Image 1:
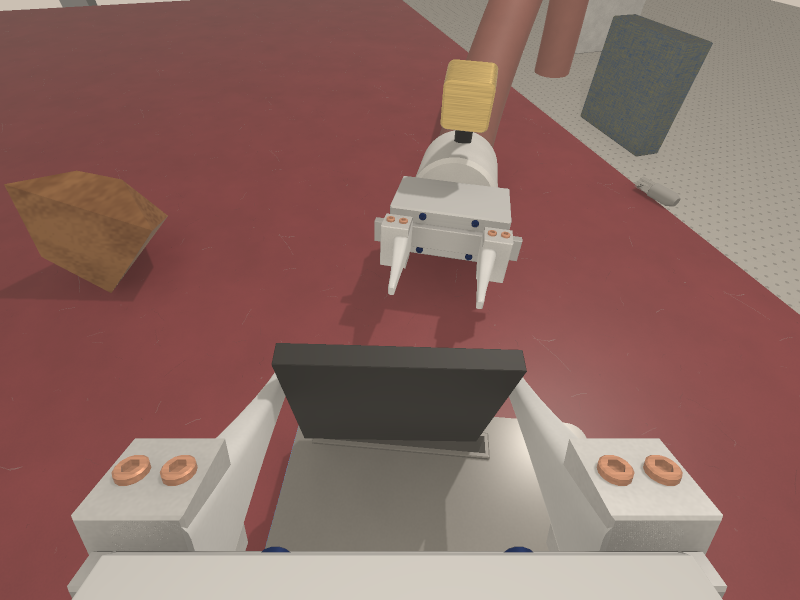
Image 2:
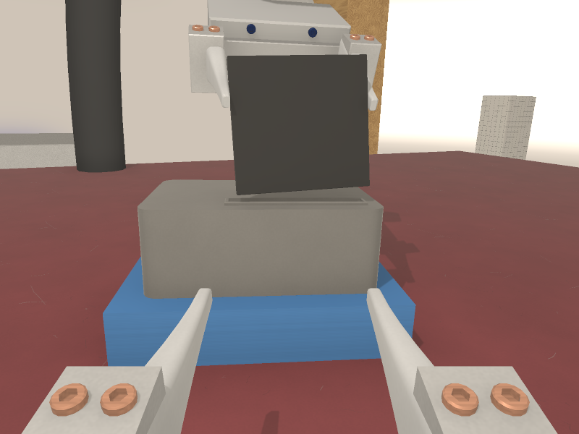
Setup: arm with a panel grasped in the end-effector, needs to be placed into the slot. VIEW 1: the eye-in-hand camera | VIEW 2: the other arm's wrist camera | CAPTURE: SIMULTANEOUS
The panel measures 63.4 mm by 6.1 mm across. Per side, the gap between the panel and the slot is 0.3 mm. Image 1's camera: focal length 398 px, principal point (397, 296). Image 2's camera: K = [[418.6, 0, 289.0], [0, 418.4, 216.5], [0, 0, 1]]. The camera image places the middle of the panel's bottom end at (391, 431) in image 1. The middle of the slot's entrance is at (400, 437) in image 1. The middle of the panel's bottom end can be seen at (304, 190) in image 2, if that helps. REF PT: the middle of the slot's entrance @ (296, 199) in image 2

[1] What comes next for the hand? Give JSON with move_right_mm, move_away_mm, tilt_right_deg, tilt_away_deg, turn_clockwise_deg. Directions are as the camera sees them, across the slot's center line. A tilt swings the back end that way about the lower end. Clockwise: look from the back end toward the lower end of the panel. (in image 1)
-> {"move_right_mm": 3.6, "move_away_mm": 0.0, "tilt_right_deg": -3, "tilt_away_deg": 7, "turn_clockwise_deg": 5}
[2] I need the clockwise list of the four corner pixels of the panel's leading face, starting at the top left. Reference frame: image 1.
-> (306, 421), (474, 425), (475, 441), (304, 438)
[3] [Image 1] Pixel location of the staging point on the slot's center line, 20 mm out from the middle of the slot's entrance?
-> (401, 412)
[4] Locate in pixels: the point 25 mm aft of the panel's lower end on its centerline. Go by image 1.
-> (394, 407)
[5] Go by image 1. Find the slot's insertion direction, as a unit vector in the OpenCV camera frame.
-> [0.00, 0.68, 0.73]
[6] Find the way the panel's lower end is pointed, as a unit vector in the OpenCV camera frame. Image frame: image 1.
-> [-0.05, 0.59, 0.81]
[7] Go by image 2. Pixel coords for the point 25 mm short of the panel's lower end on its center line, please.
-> (301, 136)
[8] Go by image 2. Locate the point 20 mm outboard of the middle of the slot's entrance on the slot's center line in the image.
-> (297, 157)
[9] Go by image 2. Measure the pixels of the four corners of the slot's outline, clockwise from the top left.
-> (228, 198), (360, 198), (363, 201), (228, 201)
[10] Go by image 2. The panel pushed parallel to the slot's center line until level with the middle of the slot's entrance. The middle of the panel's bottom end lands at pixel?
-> (303, 199)
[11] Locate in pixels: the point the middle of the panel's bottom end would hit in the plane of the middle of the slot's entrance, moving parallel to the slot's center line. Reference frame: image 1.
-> (391, 437)
